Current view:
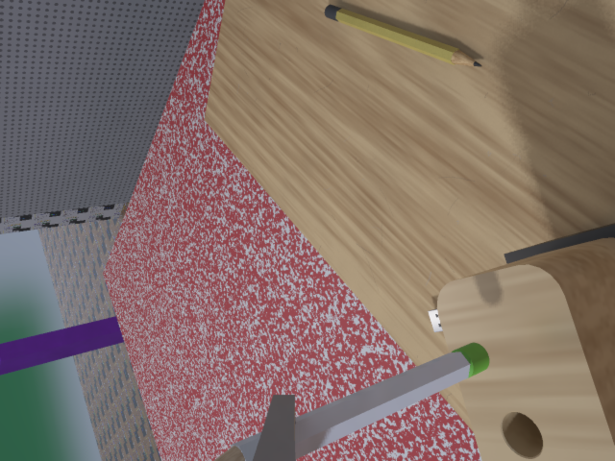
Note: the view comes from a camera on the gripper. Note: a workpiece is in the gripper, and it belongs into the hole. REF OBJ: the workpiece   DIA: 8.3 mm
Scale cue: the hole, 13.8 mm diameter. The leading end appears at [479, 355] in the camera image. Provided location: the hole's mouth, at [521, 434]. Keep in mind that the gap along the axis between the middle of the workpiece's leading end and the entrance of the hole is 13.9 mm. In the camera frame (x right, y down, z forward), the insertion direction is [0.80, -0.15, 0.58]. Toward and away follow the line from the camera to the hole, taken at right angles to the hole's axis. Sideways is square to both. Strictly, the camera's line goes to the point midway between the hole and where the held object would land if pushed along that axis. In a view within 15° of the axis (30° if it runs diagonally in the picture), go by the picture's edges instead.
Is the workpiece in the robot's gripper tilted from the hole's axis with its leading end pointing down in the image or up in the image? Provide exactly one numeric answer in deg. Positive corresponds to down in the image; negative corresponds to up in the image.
0
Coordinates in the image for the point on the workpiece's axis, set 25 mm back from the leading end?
[419, 382]
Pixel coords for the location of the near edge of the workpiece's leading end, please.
[486, 351]
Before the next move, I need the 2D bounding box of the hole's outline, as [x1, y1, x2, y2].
[501, 412, 542, 457]
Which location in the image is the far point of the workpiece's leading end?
[472, 360]
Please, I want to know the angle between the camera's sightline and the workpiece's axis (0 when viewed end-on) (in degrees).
42
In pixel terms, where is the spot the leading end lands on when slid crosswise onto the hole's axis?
[493, 452]
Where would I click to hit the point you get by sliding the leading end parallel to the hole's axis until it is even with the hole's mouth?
[508, 342]
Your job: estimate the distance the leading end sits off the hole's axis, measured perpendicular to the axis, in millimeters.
29
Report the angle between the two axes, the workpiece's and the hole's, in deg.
0
